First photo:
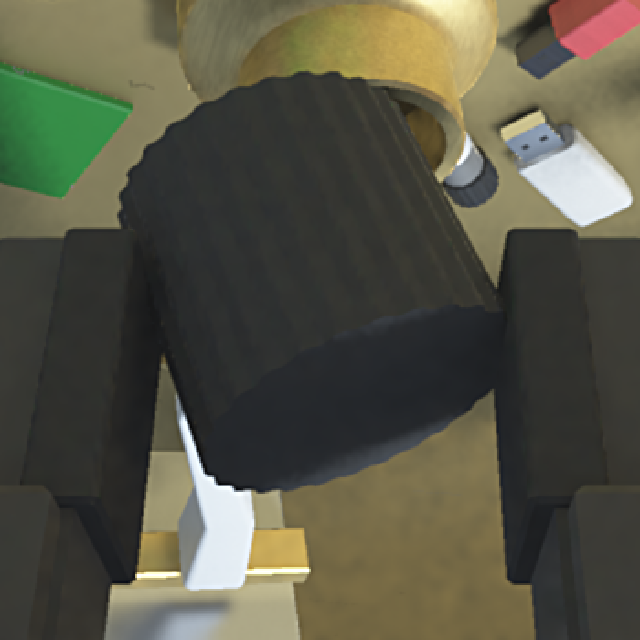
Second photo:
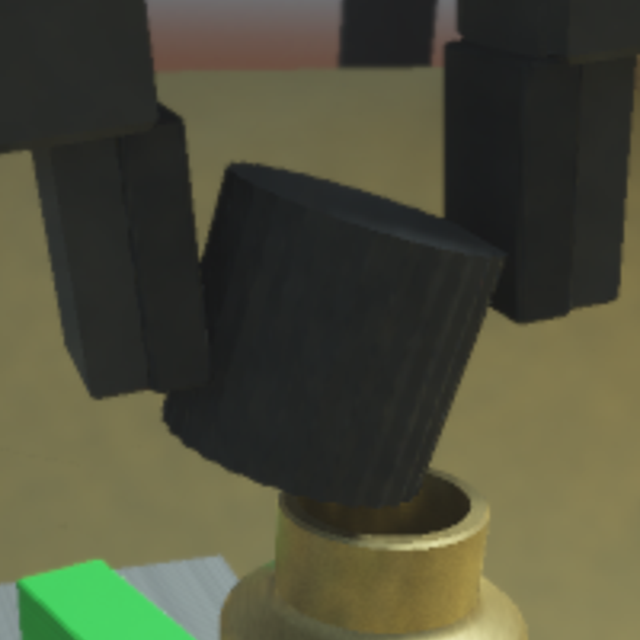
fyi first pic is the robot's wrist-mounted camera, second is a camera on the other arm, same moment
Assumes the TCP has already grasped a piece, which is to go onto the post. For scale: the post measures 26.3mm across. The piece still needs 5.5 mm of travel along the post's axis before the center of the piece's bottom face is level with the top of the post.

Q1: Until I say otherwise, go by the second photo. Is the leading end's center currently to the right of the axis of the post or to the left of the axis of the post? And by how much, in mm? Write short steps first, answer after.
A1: Leading end at [291, 448], post at [383, 498]
Gap along the axis ≈ 5.5 mm
Pushed straight on, it lands at [289, 489]
Its miss has a component of 94.8 px left
Scale that way ≈ 8.02 px/mm
Offset = 94.8 / 8.02 = 11.8 mm
=> left, 11.8 mm
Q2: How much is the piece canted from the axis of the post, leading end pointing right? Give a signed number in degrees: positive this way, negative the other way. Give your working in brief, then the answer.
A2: Leading end at [291, 448]
20 mm back along its center line: [342, 288]
If it were straight, that would be at [299, 284]
The difference has a component of 42.9 px right
At about 8.67 px/mm, that's 42.9 / 8.67 = 4.9 mm
Its back end leans asin(4.9 / 20) = 14° that way, so its leading end points left
=> -14
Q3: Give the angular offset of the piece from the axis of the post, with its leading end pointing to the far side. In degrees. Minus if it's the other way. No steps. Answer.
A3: -5
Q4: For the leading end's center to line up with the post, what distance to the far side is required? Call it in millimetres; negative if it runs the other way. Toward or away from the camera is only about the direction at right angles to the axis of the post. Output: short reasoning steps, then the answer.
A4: The second photo: leading end at [291, 448], post at [383, 498]
The first photo: leading end at [265, 176], post at [356, 155]
Let g be the gap along the axis, d the offset away from the second photo's camera, and s the offset to the right in the second photo
s ≈ -11.8 mm
In the second photo it looks 5.3 mm out along the axis: 0.92 g + 0.4 d + 0.02 s = 5.3
In the first photo it looks 0.9 mm out along the axis: 0.8 g - 0.54 d + 0.25 s = 0.9
Solving: g = 5.5 mm, d = 1.1 mm
=> -1.1
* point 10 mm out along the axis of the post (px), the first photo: [366, 226]
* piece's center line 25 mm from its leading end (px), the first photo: [348, 368]
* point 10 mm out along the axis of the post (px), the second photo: [390, 422]
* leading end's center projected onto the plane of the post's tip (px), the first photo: [261, 137]
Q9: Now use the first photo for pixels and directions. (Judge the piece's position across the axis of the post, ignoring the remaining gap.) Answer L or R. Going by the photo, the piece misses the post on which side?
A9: L
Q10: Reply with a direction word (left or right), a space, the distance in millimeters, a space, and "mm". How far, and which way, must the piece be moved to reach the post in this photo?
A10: right 10.5 mm
